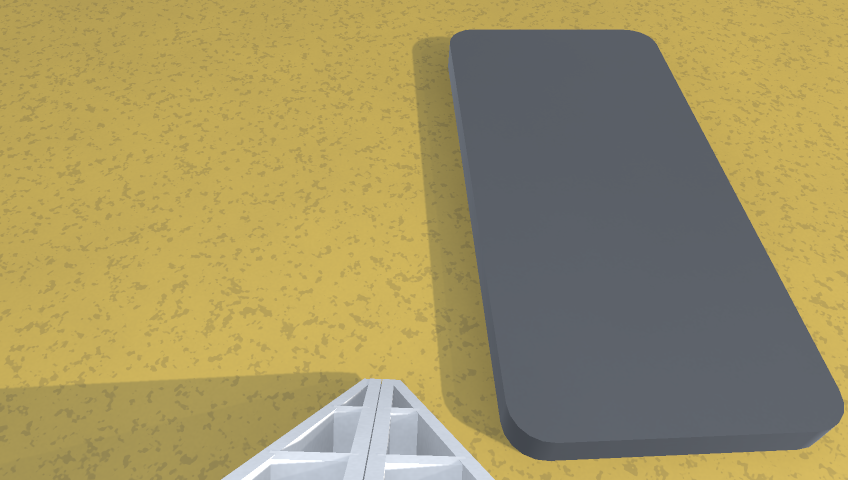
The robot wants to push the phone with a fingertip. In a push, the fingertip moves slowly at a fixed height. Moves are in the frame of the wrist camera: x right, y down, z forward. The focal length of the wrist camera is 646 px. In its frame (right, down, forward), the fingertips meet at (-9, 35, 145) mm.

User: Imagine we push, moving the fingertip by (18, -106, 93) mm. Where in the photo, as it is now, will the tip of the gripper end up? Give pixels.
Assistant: (447, 45)

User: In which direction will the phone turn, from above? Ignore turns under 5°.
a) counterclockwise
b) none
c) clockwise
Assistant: b
